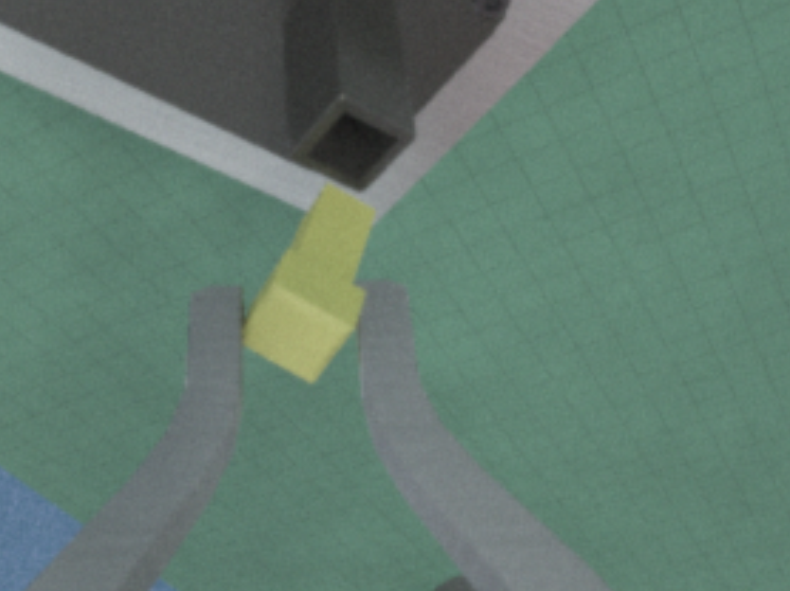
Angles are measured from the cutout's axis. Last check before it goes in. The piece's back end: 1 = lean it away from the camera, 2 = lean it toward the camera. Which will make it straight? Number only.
1

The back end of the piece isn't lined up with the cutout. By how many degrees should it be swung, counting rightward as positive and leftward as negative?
+13.9°

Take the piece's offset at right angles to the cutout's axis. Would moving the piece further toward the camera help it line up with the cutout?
Yes

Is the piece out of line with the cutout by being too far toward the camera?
No

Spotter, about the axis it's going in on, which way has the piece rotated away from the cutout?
Counterclockwise

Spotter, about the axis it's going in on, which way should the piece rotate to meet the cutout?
Clockwise

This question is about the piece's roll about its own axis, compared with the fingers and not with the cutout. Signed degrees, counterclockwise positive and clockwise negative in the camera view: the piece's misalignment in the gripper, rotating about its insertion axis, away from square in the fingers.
-28.8°

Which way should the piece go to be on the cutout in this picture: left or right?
right
